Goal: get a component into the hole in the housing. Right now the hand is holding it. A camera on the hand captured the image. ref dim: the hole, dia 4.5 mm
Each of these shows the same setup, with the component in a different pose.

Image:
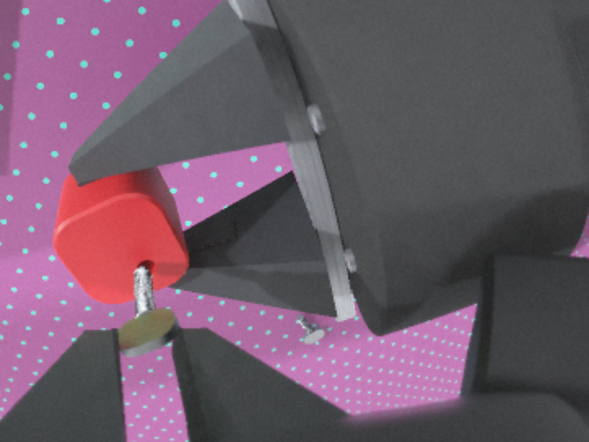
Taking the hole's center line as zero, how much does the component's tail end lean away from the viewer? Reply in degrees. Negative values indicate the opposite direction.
-8
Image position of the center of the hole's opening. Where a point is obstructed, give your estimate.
(146, 267)

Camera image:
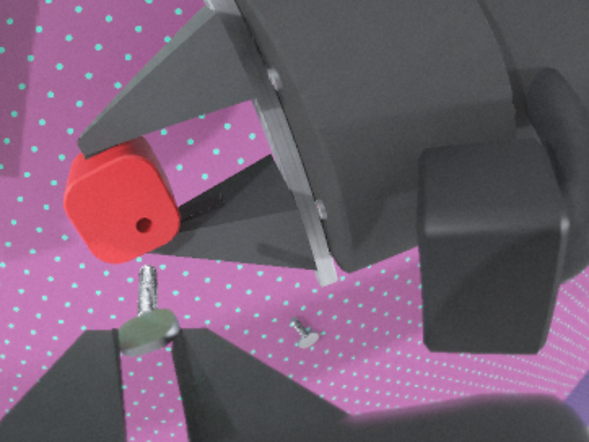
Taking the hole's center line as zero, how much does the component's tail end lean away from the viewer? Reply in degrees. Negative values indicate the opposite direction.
1
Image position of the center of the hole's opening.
(144, 225)

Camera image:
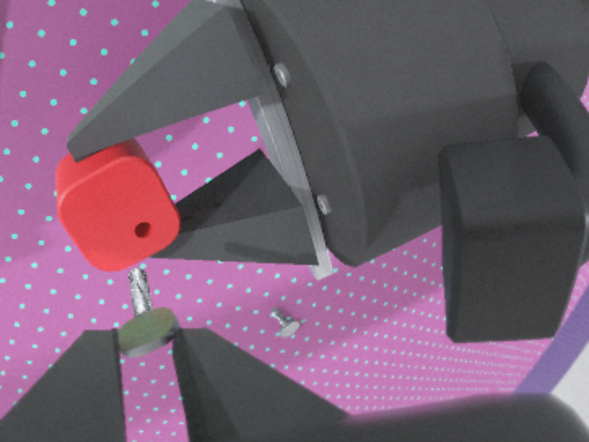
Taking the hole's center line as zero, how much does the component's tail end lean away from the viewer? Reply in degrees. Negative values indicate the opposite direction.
-3
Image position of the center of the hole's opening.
(143, 230)

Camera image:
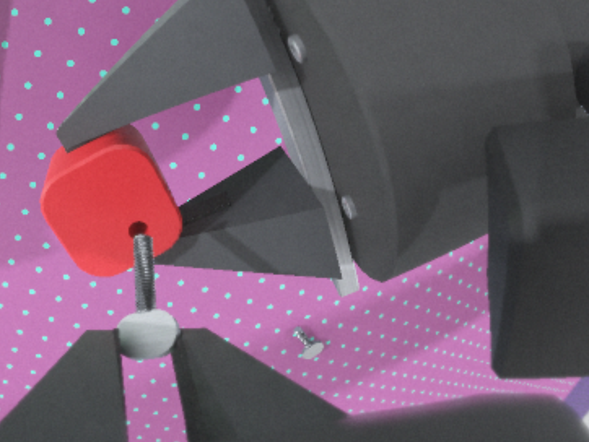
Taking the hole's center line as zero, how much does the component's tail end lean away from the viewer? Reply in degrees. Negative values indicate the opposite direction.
34
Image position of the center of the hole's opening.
(138, 230)

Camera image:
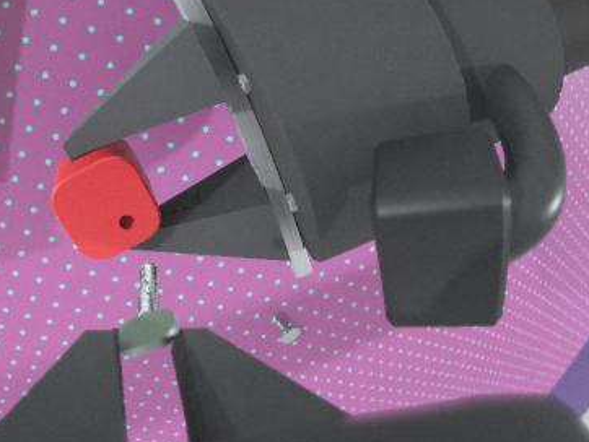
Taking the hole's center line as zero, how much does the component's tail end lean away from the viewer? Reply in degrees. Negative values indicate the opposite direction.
3
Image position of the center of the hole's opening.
(126, 222)

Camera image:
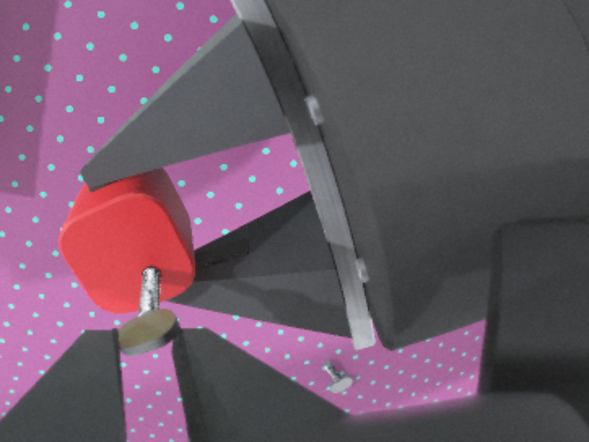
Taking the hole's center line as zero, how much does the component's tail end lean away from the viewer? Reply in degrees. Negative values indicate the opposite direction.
0
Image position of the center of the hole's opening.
(151, 274)

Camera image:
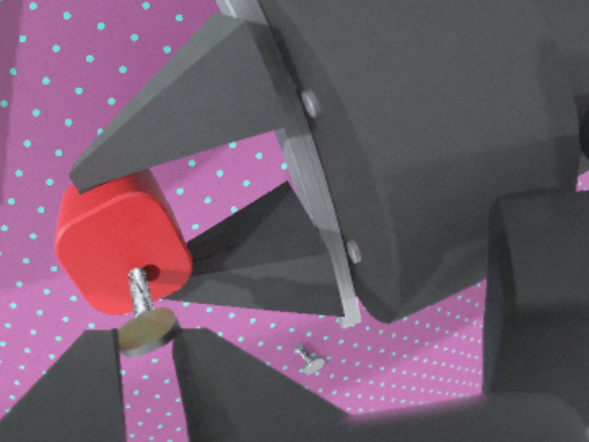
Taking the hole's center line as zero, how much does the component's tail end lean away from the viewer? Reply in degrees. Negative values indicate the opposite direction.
0
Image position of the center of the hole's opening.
(150, 273)

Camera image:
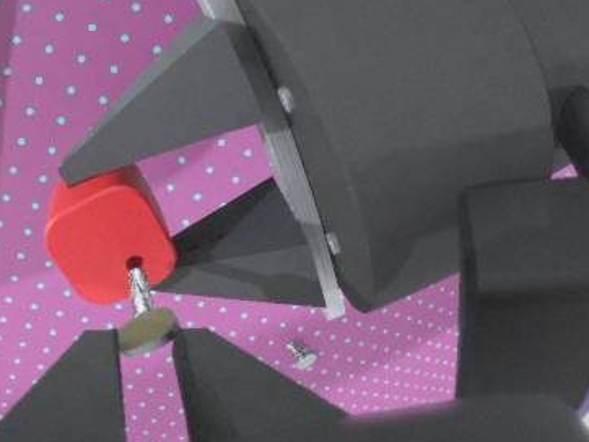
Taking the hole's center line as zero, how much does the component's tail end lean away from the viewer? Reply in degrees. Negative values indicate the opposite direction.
0
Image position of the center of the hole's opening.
(135, 264)
